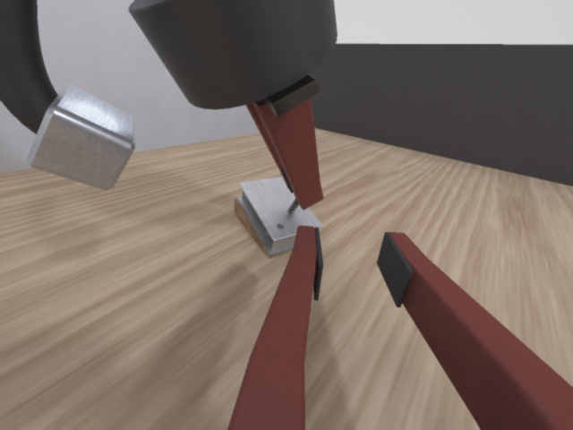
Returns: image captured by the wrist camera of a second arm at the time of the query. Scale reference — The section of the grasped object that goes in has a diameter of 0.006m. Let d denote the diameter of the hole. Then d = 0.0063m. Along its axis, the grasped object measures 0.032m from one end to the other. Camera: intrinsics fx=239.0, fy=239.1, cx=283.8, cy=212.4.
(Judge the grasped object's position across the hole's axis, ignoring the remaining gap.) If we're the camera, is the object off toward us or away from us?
away from us
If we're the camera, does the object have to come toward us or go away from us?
toward us
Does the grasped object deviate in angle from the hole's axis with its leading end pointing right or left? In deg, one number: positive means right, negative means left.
-16
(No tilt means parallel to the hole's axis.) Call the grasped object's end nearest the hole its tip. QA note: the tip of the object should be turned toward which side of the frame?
Right
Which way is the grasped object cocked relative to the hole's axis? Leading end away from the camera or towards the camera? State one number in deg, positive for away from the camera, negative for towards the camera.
-9
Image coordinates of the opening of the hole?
[280, 226]
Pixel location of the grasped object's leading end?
[289, 212]
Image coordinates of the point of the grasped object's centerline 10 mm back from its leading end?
[295, 204]
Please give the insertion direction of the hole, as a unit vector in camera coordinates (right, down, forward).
[-0.20, 0.72, 0.66]
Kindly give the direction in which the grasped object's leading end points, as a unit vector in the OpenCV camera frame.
[-0.48, 0.71, 0.51]
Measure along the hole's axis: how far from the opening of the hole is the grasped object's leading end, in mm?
1 mm
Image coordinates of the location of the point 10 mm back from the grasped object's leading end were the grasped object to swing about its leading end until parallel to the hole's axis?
[292, 204]
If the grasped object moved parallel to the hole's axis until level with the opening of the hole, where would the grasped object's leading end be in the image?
[289, 213]
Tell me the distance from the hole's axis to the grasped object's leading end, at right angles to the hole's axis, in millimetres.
20
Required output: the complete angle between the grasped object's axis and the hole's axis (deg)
18
